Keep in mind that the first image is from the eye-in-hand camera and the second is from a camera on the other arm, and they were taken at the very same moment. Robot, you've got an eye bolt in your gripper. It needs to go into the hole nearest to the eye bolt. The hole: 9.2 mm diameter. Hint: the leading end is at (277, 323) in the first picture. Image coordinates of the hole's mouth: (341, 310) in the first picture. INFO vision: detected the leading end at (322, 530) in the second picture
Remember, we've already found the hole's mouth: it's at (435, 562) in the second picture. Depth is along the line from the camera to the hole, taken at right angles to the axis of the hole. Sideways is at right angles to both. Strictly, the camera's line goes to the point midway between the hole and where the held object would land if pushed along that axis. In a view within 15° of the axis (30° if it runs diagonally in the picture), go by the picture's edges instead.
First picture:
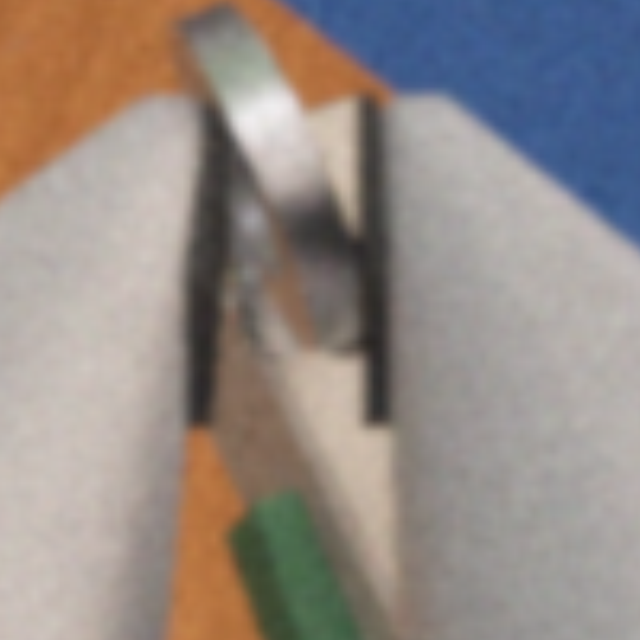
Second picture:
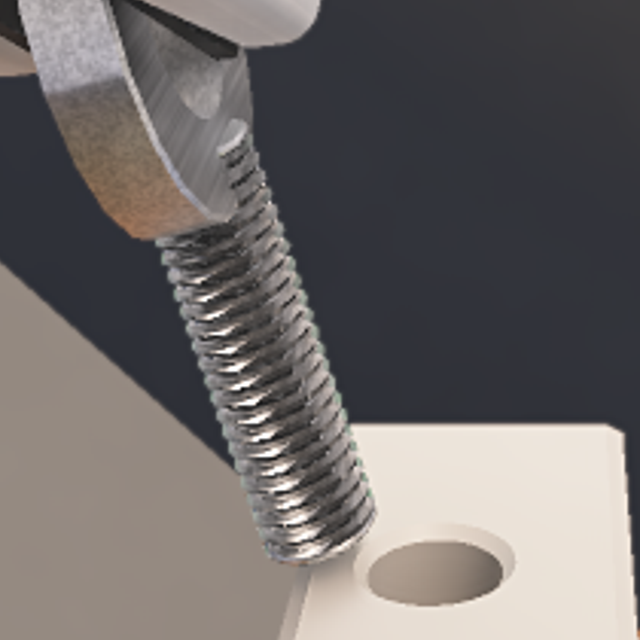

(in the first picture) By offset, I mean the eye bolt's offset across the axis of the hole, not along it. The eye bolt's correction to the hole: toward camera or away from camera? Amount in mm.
Away from camera, 6 mm.
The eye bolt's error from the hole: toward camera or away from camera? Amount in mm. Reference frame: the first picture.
Toward camera, 6 mm.
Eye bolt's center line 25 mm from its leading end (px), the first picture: (271, 235)
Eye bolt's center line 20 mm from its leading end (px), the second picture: (231, 267)
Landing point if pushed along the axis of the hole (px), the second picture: (323, 563)
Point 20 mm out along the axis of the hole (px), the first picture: (389, 204)
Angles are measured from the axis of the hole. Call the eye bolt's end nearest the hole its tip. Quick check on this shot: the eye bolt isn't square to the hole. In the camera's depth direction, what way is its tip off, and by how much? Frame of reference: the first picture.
Away from the camera, 15°
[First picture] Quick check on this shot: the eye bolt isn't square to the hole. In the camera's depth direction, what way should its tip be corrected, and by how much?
Toward the camera, 15°
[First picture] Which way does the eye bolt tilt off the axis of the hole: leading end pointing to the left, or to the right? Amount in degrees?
7 deg right
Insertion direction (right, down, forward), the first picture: [-0.21, 0.51, 0.83]
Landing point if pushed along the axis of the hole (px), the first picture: (272, 335)
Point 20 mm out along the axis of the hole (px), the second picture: (433, 281)
